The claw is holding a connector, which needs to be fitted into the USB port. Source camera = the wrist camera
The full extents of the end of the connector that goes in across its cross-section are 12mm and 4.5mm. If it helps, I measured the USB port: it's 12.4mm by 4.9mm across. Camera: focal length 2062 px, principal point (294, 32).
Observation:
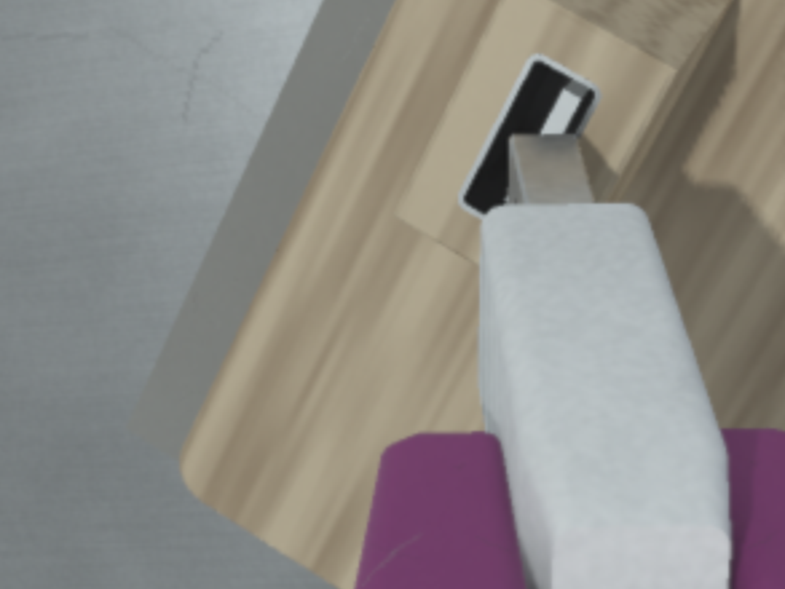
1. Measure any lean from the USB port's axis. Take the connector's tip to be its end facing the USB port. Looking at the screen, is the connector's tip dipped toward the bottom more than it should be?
No
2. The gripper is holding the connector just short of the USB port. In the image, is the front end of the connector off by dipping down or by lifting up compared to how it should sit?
up
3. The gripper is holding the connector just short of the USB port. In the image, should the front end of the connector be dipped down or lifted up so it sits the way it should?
down
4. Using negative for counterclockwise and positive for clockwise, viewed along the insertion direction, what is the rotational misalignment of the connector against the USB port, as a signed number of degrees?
-24°
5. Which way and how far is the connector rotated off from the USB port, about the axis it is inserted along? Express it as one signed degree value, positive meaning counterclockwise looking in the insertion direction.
+24°
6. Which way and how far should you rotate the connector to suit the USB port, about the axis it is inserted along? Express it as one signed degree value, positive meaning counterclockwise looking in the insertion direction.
-24°
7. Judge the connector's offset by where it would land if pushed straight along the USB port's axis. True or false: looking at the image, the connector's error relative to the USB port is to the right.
True
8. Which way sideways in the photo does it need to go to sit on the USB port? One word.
left
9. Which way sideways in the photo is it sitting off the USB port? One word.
right
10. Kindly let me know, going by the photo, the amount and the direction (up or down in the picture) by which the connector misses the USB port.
Down, 3.5 mm
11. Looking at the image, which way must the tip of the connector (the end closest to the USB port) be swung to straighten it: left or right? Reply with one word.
right
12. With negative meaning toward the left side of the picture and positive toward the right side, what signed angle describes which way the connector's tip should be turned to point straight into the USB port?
+21°
